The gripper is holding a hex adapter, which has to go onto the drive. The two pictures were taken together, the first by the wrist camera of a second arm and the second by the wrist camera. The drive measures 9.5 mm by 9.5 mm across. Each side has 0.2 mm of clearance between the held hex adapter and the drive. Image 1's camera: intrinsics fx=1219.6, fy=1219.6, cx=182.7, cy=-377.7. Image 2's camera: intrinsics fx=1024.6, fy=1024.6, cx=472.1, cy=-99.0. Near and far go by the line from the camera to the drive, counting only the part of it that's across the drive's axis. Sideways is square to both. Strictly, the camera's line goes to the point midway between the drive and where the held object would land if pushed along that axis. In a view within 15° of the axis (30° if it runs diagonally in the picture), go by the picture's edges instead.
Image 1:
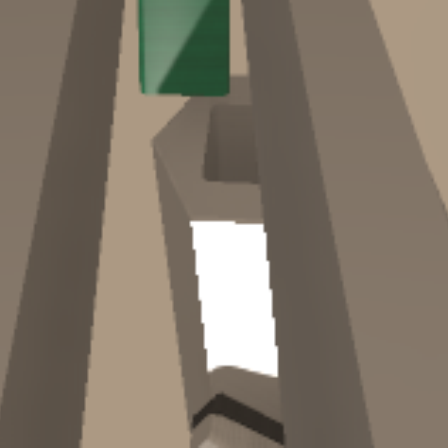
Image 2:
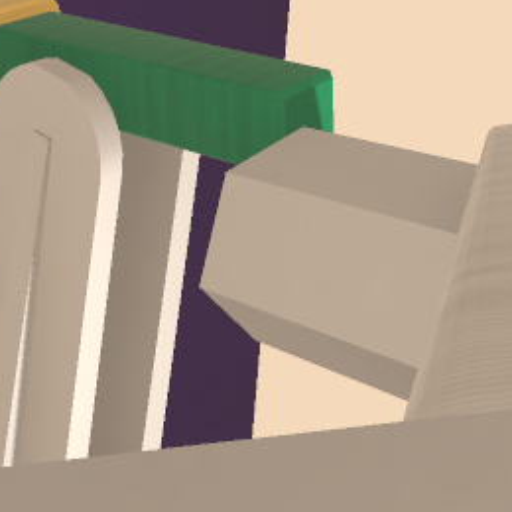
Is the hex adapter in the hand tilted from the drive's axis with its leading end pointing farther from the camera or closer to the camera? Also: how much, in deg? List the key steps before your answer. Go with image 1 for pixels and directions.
Leading end at [254, 143]
30 mm back along its center line: [269, 335]
If it were straight, that would be at [250, 350]
The difference has a component of 15.4 px farther from the camera
At about 8.15 px/mm, that's 15.4 / 8.15 = 1.9 mm
Its tail end leans asin(1.9 / 30) = 4° that way, so its leading end points closer to the camera
Final answer: 4° closer
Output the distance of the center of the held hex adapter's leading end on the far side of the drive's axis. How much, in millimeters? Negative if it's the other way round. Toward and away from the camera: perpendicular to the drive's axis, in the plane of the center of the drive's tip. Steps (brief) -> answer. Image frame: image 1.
Image 1: leading end at [254, 143], drive at [185, 69]
Image 2: leading end at [278, 230], drive at [310, 123]
Let g be the gap along the axis, d the offset away from image 1's camera, and s the offset to the right in image 1
s ≈ 7.3 mm
In image 1 it looks 7.2 mm out along the axis: 0.75 g - 0.66 d + 0.02 s = 7.2
In image 2 it looks 11.3 mm across the axis (down is positive): -0.89 d + 0.46 s = 11.3
Solving: g = 1.6 mm, d = -8.9 mm
Final answer: -8.9
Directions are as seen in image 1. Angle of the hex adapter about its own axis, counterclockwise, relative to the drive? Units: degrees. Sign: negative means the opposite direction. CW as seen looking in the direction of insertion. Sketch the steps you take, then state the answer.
Across its leading end, its midline runs from [157, 138] to [353, 147]
Matched to the drive, that would run from [156, 146] to [353, 139]
So it's rolled about 6° counterclockwise
Final answer: 6
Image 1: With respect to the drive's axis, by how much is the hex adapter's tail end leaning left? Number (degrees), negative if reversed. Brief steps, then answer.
Leading end at [254, 143]
30 mm back along its center line: [269, 335]
If it were straight, that would be at [250, 350]
The difference has a component of 19.7 px right
At about 8.91 px/mm, that's 19.7 / 8.91 = 2.2 mm
Its tail end leans asin(2.2 / 30) = 4° that way, so its leading end points left
Final answer: -4
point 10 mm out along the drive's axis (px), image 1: [186, 140]
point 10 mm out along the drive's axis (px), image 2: [385, 141]
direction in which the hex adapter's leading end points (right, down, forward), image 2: [-0.82, -0.03, 0.58]
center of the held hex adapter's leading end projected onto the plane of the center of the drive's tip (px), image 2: [267, 227]
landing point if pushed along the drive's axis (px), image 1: [254, 132]
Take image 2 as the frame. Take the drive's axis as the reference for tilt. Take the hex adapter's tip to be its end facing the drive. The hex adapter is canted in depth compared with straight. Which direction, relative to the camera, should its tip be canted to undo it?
Toward the camera
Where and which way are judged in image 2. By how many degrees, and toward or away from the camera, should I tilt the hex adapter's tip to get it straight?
5 degrees, toward the camera.
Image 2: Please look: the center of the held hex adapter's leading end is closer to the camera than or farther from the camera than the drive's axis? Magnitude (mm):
1.7 mm closer
